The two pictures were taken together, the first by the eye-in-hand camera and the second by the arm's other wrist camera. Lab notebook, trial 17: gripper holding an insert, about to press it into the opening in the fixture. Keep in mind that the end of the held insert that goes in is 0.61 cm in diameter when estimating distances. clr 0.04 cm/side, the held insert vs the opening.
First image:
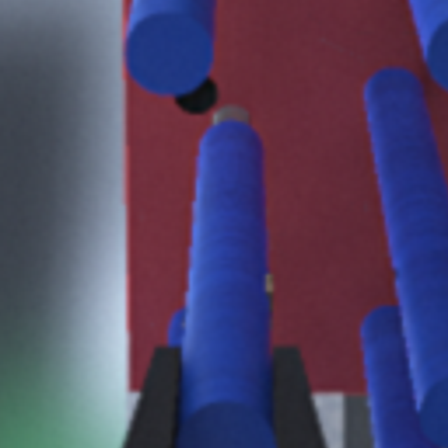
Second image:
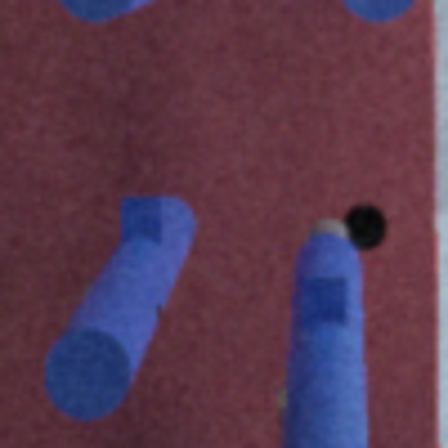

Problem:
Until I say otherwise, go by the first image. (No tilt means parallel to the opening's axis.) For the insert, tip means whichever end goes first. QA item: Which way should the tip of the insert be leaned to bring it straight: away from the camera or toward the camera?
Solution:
The tip should be leaned 8° toward the camera.
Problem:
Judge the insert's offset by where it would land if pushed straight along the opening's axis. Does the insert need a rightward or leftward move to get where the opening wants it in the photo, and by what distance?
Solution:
Leftward, 6 mm
